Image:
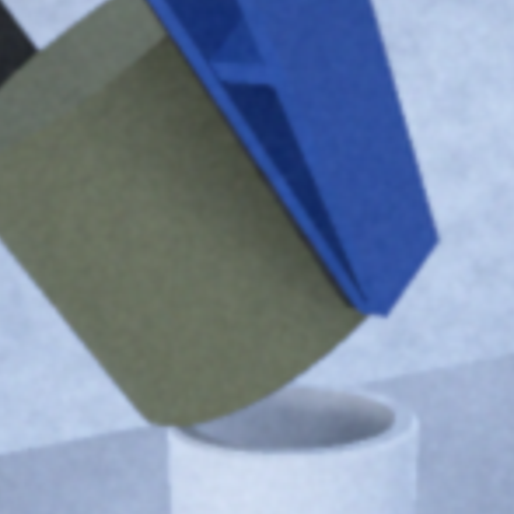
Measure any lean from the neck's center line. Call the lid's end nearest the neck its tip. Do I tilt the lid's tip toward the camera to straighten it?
Yes.
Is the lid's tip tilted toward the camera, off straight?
No.
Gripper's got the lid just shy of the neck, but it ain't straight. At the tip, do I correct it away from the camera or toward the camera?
Toward
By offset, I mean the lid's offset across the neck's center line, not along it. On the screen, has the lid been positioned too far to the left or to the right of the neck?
It has been positioned too far to the left.
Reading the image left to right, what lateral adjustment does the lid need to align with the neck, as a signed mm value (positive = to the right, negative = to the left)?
+2.1 mm
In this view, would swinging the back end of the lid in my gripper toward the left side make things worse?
Yes
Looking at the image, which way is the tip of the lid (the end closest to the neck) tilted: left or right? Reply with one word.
right
